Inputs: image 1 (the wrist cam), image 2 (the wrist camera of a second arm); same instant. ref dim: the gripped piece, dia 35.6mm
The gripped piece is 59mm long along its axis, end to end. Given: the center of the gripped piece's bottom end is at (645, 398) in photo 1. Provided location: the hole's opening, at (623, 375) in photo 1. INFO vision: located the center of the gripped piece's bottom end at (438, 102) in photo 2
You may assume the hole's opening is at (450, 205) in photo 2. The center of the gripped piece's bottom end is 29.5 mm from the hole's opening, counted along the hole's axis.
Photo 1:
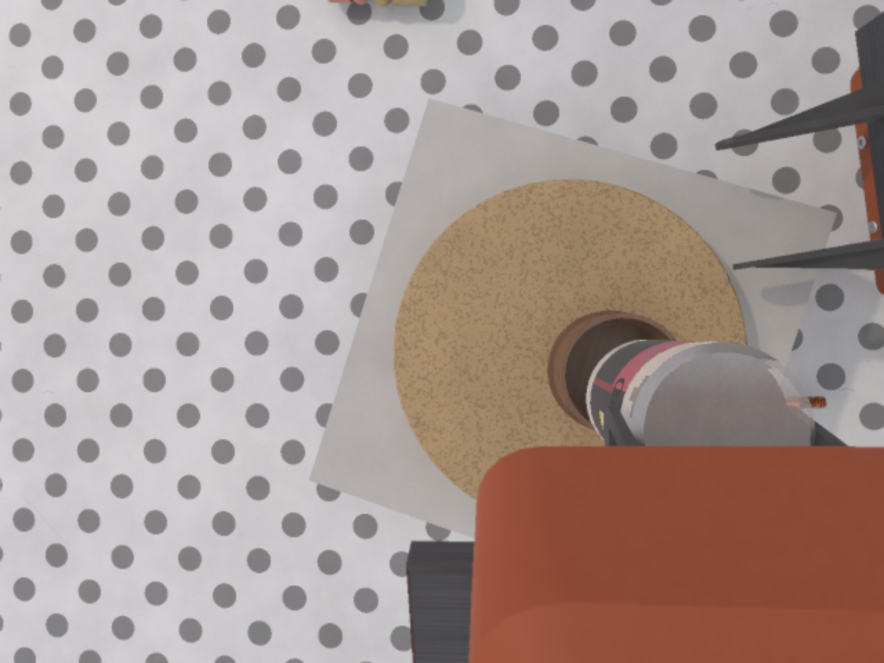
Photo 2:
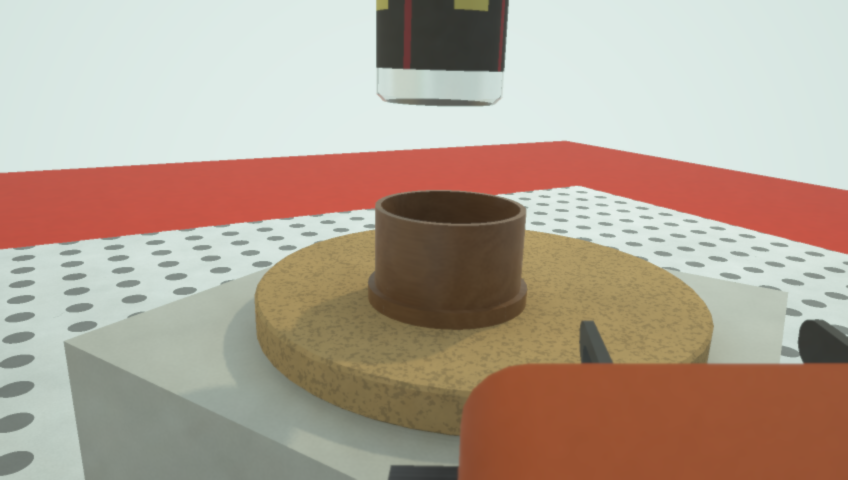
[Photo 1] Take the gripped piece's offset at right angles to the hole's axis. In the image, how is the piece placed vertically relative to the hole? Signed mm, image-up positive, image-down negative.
-4.7 mm

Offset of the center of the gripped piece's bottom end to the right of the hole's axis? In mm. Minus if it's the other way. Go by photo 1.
-0.3
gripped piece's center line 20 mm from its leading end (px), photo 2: (441, 27)
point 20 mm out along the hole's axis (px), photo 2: (453, 137)
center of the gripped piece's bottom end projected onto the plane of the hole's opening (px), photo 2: (435, 204)
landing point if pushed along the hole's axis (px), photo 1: (622, 388)
